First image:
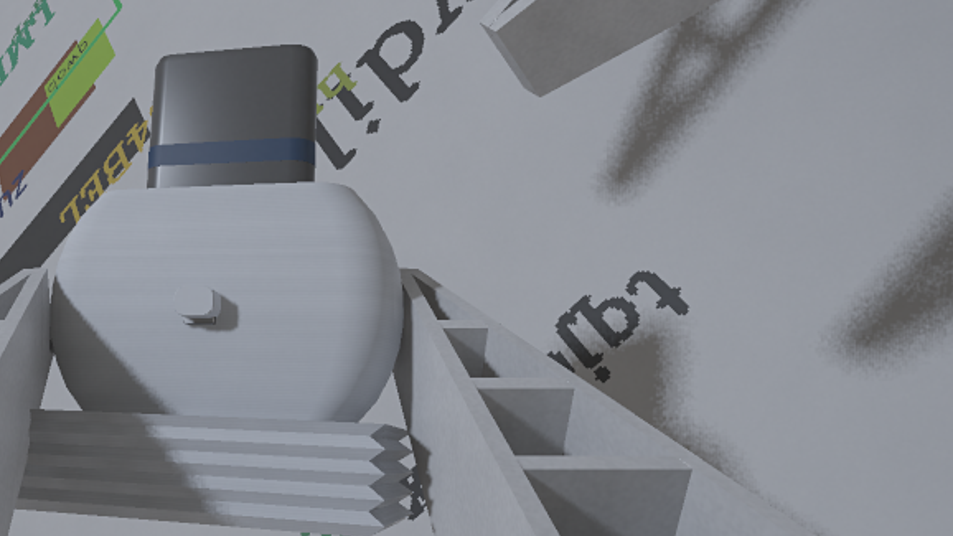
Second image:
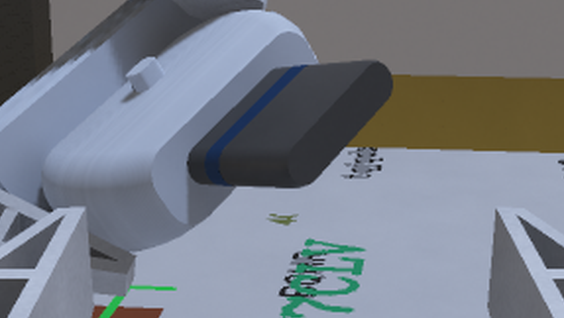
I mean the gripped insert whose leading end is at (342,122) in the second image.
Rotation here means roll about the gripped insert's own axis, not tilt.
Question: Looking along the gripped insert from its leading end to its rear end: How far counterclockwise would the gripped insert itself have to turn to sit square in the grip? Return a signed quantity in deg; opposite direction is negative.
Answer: 18
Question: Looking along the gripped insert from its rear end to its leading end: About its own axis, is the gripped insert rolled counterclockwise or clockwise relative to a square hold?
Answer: counterclockwise
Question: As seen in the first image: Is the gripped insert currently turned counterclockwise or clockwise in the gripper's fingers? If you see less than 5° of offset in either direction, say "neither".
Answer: counterclockwise
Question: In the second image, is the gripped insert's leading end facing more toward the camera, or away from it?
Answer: toward
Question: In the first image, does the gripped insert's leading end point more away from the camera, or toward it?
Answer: away
